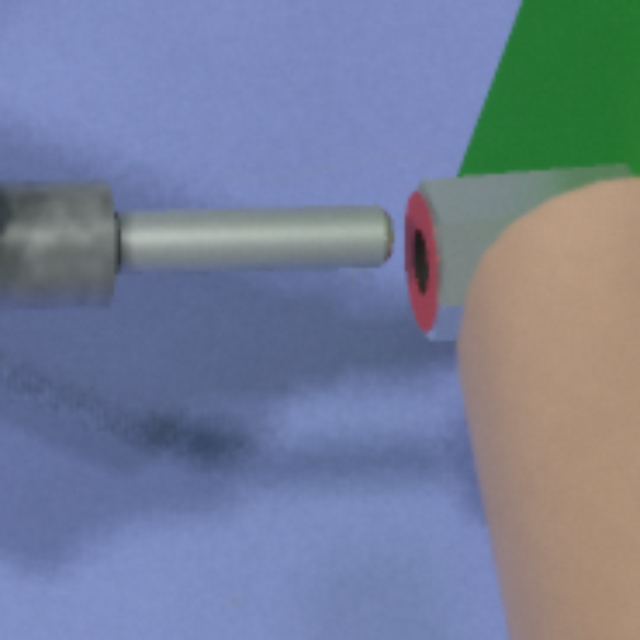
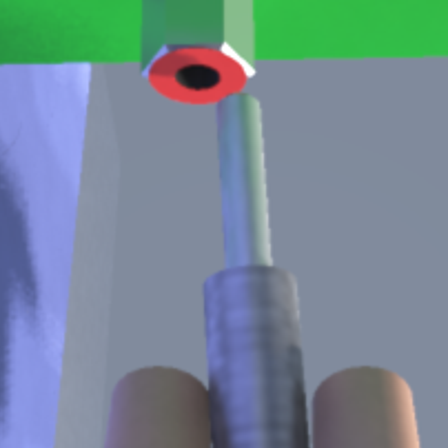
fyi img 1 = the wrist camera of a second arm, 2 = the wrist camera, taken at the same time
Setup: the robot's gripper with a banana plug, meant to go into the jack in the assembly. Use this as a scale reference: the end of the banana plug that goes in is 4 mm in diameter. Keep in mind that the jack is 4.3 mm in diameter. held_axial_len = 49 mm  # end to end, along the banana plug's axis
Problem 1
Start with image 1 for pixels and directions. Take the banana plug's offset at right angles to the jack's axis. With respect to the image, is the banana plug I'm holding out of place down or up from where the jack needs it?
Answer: up
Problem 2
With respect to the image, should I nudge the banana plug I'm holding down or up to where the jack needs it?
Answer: down
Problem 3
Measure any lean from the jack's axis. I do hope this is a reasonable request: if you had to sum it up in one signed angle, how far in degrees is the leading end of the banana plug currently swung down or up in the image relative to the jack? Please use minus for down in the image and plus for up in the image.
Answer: -3°
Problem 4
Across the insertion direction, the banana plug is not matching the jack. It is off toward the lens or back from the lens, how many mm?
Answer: Toward the lens, 3.1 mm.
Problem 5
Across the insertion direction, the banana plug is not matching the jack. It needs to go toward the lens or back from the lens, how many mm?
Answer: Back from the lens, 3.1 mm.
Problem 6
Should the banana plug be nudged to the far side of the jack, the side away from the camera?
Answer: Yes
